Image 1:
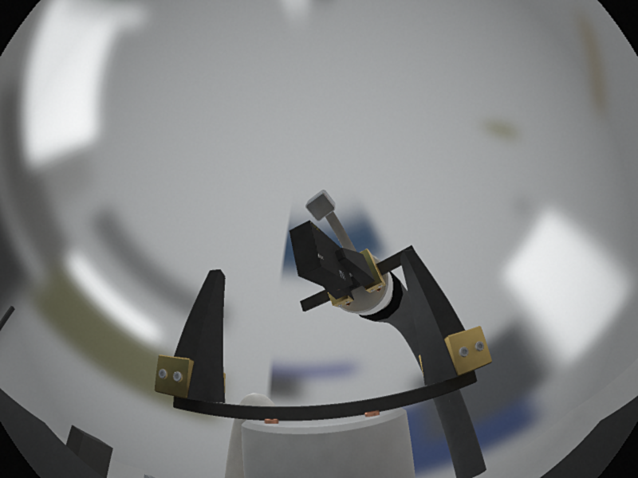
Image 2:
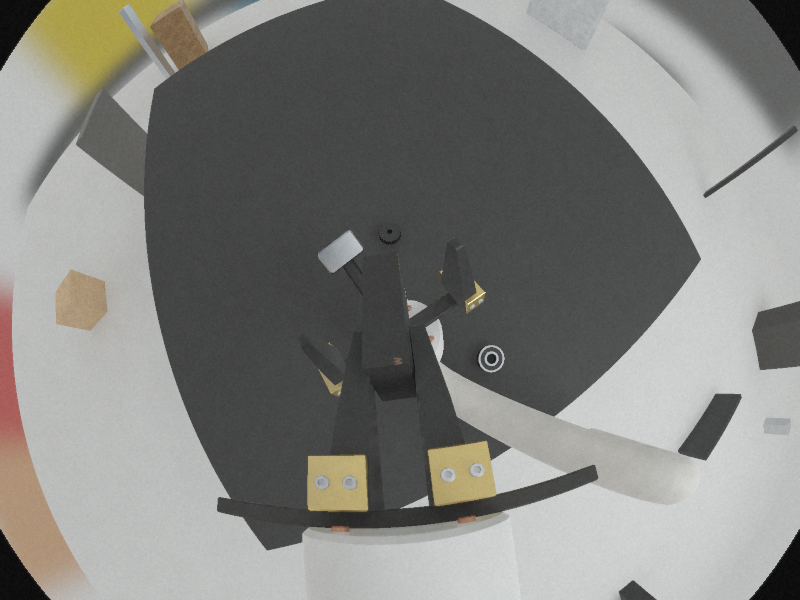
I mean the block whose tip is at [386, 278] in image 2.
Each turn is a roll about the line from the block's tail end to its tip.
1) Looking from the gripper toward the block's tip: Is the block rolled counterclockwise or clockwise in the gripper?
Counterclockwise
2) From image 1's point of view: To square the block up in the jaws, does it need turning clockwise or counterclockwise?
Counterclockwise
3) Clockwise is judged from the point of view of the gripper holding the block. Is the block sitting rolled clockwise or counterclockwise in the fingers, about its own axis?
Counterclockwise
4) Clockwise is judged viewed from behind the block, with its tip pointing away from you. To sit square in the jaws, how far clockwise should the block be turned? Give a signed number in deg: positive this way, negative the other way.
5
